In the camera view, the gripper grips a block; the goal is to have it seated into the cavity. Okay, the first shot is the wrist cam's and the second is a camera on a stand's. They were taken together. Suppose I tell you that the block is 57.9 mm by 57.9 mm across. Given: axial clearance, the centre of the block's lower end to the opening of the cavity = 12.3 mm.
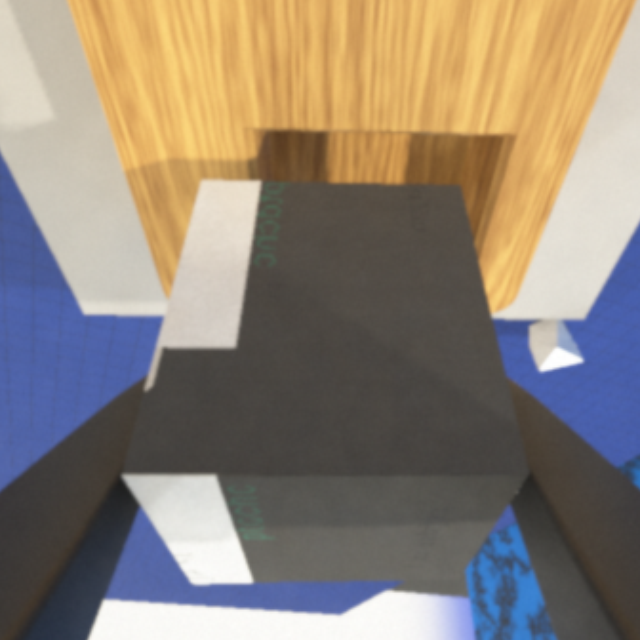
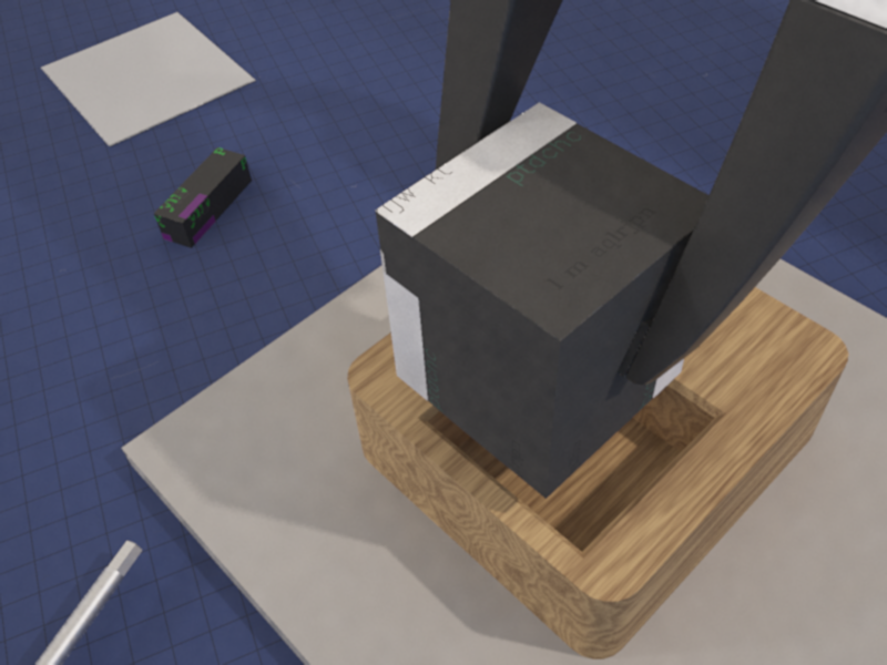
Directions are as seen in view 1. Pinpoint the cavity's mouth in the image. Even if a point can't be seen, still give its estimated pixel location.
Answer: (372, 228)
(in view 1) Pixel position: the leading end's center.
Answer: (331, 267)
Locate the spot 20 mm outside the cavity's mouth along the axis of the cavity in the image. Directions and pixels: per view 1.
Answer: (376, 285)
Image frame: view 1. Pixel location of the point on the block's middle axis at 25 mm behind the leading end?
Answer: (330, 349)
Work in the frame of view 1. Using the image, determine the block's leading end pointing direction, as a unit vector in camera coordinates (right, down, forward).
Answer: [-0.02, -0.71, 0.70]
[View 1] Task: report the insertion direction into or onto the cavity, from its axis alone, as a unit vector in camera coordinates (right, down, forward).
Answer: [-0.02, -0.72, 0.70]
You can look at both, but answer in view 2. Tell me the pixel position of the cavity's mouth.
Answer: (570, 415)
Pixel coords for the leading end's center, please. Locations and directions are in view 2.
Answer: (537, 374)
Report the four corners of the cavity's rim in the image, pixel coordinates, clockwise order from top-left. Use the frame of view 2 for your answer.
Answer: (426, 417), (560, 307), (716, 413), (582, 548)
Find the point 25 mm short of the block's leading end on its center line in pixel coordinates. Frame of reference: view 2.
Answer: (541, 317)
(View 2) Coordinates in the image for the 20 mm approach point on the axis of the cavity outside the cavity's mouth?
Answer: (574, 374)
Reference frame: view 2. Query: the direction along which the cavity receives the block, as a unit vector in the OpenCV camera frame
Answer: [0.05, 0.65, 0.76]
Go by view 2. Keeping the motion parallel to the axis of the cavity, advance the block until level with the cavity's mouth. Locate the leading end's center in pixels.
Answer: (536, 399)
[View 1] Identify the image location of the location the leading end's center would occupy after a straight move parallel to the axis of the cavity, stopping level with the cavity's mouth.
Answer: (331, 234)
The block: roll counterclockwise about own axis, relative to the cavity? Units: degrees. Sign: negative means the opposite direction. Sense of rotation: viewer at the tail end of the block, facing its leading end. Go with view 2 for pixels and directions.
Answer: 0
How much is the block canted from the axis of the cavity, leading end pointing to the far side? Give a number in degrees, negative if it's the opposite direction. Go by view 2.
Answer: 0
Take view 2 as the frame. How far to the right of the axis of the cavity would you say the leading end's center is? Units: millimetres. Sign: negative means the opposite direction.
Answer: -10.4
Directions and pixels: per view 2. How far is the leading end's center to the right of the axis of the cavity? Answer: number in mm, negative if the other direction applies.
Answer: -10.4
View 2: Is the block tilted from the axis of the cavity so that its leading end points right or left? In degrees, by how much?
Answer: 0°
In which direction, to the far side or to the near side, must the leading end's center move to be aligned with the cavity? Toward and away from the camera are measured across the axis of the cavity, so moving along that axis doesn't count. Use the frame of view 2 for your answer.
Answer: near side
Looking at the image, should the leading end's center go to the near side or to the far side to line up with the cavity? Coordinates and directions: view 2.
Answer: near side
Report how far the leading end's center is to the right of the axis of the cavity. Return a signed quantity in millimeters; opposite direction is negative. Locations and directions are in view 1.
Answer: -11.3
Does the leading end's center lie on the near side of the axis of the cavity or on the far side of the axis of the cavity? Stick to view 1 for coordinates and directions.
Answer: far side
